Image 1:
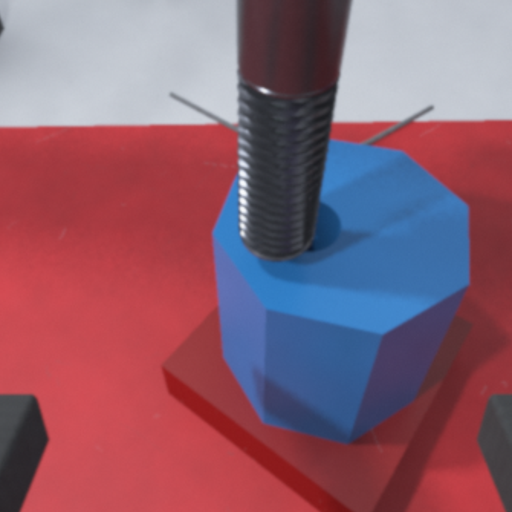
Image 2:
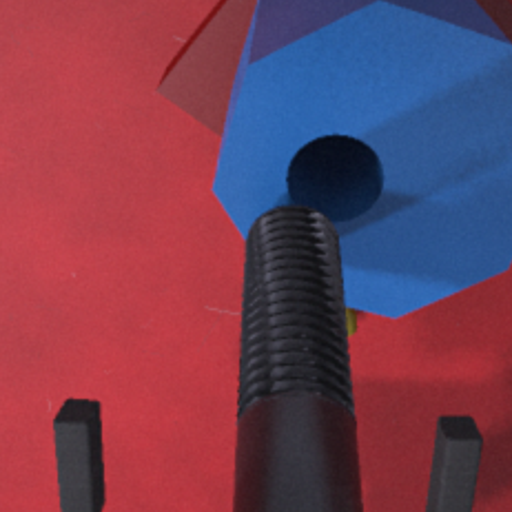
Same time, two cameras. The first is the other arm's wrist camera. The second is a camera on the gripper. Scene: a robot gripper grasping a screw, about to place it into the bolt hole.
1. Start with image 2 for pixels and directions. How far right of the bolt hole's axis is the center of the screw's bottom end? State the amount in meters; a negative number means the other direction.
-0.0097
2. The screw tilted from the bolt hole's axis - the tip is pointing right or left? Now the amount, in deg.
0°
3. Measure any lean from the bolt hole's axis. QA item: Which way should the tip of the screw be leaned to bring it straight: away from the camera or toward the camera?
The tip should be leaned 5° away from the camera.
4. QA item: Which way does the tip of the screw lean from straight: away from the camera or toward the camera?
The tip leans 5° toward the camera.
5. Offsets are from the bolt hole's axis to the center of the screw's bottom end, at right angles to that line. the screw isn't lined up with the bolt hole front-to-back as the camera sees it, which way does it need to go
forward, toward the camera
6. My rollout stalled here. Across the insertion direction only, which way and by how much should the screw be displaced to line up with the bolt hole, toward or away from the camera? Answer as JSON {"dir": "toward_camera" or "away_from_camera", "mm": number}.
{"dir": "toward_camera", "mm": 9.8}
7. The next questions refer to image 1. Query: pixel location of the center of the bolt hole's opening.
(304, 223)
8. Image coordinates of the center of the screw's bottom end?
(276, 232)
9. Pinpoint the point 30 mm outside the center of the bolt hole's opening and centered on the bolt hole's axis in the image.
(312, 142)
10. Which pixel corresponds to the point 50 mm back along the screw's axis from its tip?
(288, 76)
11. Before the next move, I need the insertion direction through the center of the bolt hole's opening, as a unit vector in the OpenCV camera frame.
[-0.01, 0.69, 0.72]
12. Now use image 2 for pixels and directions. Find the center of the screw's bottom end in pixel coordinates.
(292, 241)
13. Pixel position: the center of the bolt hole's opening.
(335, 179)
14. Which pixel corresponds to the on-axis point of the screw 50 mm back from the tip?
(296, 420)
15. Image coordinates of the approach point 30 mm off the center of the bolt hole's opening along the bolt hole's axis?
(342, 252)
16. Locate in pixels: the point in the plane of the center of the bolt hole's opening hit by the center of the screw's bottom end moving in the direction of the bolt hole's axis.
(292, 221)
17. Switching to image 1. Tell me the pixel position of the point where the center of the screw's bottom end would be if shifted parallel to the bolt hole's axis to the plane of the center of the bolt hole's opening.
(275, 252)
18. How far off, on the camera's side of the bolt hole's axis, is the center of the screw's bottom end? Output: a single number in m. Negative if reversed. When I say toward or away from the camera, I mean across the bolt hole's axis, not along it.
0.0114
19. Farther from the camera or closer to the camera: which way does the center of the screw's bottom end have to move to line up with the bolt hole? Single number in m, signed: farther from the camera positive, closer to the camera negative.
0.0114
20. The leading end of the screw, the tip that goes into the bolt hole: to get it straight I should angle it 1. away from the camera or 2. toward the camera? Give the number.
2
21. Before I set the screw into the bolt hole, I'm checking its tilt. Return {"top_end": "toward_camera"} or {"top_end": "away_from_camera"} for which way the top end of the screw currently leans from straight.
{"top_end": "toward_camera"}
